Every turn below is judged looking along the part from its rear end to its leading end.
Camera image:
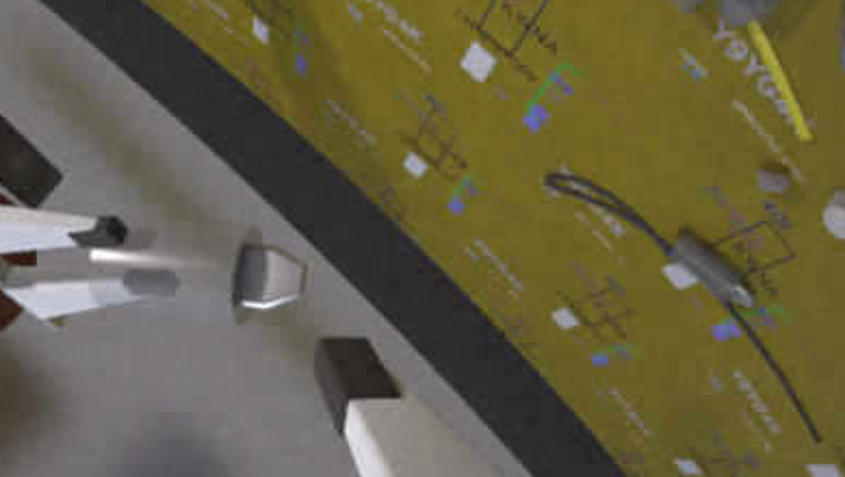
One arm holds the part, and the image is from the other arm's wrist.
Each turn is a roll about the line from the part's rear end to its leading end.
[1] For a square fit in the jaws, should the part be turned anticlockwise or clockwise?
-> Anticlockwise
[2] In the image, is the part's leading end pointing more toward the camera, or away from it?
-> Toward
